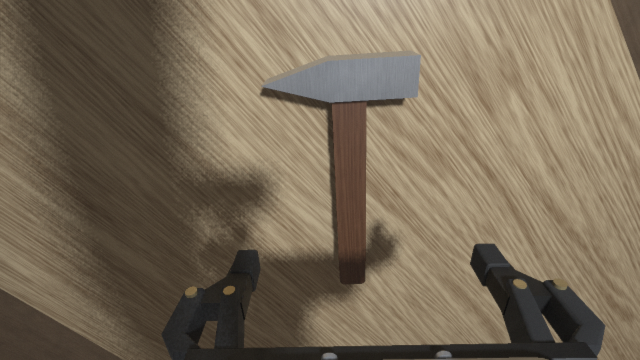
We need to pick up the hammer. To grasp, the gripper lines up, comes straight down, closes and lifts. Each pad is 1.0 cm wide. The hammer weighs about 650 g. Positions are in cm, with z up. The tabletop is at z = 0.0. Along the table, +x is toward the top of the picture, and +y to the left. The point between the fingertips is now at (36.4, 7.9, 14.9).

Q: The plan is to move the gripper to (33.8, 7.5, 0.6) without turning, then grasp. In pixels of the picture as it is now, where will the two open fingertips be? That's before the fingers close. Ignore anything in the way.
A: (293, 173) and (404, 170)

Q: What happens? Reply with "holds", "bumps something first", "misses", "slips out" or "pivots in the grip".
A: pivots in the grip

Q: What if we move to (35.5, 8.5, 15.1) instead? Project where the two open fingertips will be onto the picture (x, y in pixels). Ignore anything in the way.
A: (247, 275) and (455, 270)

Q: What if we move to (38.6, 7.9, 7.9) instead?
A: (275, 156) and (434, 151)

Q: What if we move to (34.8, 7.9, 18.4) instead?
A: (247, 349) and (498, 344)

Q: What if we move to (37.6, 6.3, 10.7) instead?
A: (299, 193) and (475, 187)

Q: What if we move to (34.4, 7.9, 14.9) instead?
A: (262, 289) and (462, 285)

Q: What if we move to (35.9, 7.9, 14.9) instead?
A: (260, 267) and (469, 261)

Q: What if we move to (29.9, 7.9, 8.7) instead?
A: (282, 270) and (417, 266)

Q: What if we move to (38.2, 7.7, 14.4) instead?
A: (262, 221) and (480, 215)
